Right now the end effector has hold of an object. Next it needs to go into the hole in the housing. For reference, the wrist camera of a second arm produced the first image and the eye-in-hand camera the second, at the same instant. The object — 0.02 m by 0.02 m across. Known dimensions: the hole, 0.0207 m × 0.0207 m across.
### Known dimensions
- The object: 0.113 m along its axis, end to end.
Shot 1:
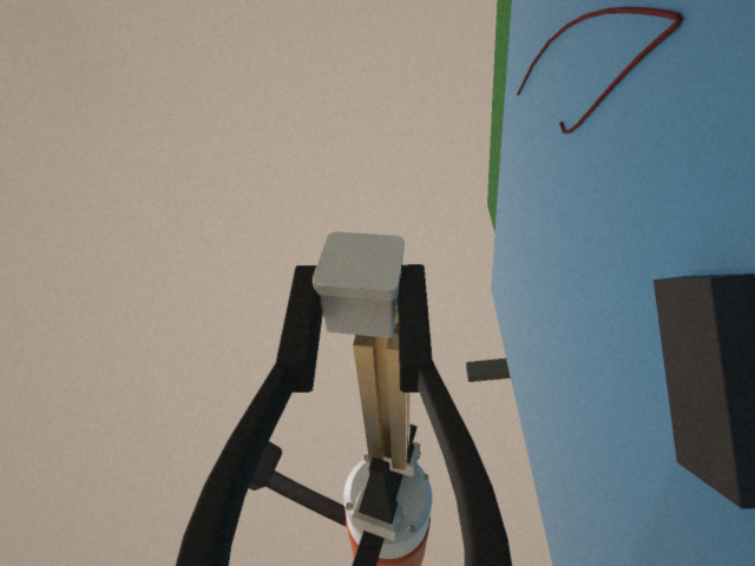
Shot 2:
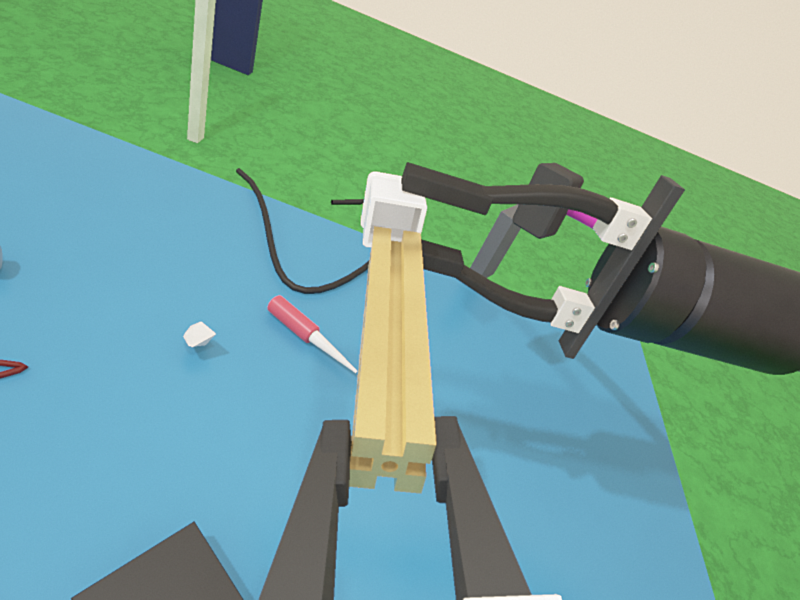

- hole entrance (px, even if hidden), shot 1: x=363, y=310
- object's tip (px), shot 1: x=383, y=326
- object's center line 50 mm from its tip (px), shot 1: x=387, y=393
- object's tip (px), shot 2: x=393, y=249
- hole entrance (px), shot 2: x=394, y=226
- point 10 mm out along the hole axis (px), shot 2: x=395, y=236
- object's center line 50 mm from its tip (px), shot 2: x=392, y=317
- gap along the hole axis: 7.6 mm
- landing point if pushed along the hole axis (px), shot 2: x=393, y=241
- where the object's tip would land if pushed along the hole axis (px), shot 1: x=383, y=313
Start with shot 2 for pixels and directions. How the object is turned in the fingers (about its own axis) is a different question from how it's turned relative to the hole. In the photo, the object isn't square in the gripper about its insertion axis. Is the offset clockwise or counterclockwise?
Clockwise
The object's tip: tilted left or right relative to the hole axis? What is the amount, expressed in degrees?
right, 2.1°
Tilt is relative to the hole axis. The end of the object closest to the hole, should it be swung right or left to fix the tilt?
It should be swung left.
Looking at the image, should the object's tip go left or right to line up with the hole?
right
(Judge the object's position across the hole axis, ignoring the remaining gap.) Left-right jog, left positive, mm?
-0.8 mm
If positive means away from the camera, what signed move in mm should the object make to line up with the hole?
-7.6 mm
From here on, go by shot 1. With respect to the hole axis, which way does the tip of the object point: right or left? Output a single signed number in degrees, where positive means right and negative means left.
-1.4
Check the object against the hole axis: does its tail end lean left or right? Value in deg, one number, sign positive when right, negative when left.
1.4
